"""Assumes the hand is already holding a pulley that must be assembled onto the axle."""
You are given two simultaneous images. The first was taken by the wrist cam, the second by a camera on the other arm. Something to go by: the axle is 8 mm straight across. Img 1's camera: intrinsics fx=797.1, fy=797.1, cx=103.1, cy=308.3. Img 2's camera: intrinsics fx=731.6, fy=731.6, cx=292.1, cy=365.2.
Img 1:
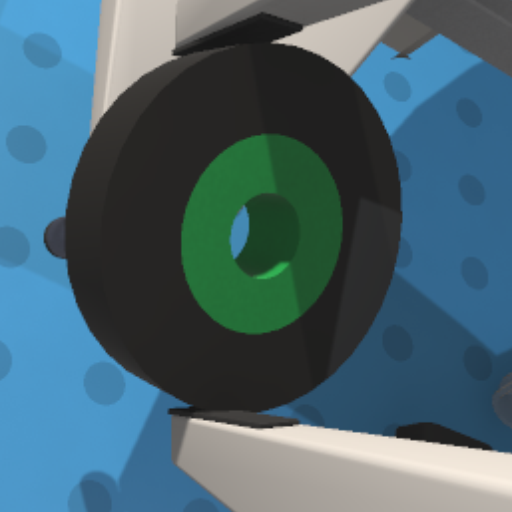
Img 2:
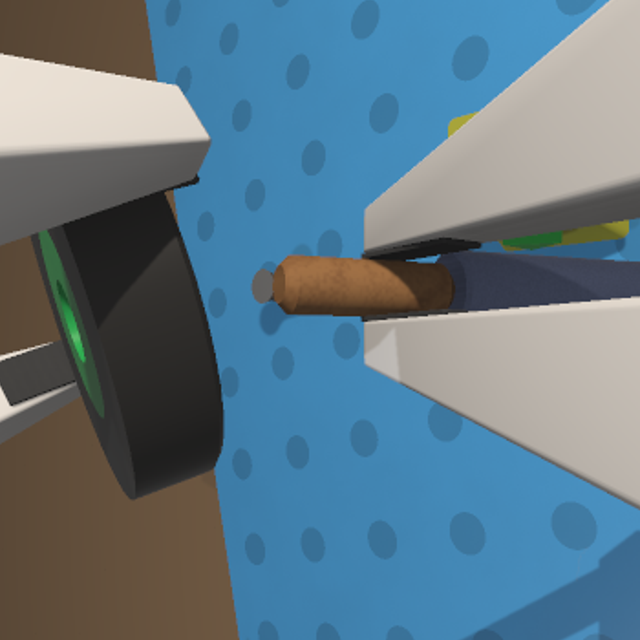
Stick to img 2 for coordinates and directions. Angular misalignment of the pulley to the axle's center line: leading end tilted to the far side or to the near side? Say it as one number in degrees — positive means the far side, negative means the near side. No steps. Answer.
3

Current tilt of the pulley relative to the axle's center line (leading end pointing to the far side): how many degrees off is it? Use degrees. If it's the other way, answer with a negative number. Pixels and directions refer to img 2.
3

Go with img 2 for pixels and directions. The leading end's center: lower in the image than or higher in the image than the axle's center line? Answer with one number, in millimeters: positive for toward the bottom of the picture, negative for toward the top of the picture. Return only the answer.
2

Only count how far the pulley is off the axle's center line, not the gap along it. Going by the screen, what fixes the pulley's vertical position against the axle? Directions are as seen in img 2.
Bring it higher

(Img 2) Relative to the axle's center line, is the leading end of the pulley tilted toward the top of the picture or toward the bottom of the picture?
up
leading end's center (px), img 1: [216, 228]
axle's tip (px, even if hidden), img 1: [167, 227]
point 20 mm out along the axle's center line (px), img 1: [207, 222]
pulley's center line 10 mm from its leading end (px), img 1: [263, 235]
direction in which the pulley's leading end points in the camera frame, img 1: [-0.45, -0.18, 0.88]
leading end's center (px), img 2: [154, 298]
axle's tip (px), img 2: [278, 284]
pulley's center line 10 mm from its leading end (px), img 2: [74, 320]
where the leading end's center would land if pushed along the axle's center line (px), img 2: [280, 302]
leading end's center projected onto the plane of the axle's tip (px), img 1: [182, 231]

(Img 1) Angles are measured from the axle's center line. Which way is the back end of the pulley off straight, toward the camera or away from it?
Away from the camera, by 16°.

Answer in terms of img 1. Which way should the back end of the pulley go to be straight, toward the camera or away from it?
Toward the camera, by 16°.
